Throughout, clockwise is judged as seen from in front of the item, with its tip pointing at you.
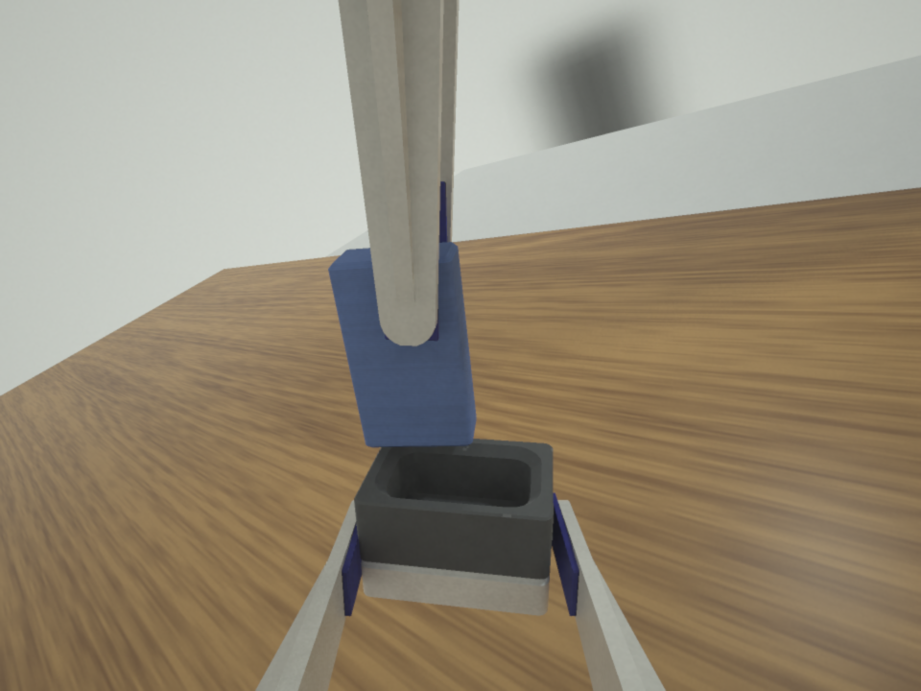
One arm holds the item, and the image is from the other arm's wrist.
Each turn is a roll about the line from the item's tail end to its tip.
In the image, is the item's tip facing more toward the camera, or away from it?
away
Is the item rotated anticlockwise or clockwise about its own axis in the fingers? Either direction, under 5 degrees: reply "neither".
neither
